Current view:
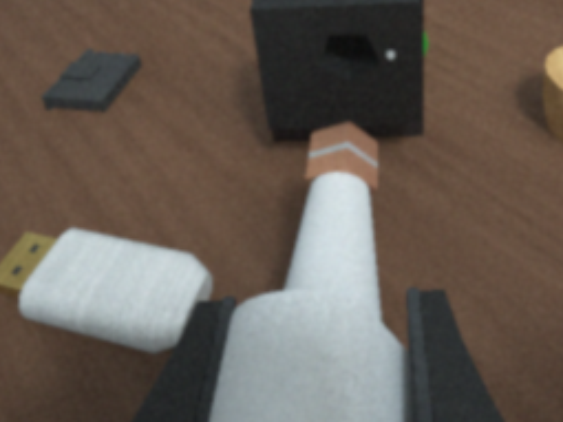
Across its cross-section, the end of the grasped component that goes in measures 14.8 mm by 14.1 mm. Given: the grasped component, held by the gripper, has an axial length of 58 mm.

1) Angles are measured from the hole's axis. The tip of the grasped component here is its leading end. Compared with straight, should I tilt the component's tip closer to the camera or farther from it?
Farther from the camera.
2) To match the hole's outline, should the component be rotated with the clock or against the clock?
with
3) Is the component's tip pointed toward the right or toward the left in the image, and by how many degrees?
Toward the right, 1.9°
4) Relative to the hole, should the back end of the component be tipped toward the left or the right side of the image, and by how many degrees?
Toward the right side, 1.9 degrees
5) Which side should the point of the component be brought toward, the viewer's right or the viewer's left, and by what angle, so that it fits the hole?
The viewer's left, 1.9°
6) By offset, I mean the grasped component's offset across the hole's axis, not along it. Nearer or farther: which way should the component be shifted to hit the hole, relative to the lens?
Nearer
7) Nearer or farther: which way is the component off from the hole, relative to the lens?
Farther
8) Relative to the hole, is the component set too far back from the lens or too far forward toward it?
Too far back from the lens, 4.4 mm.
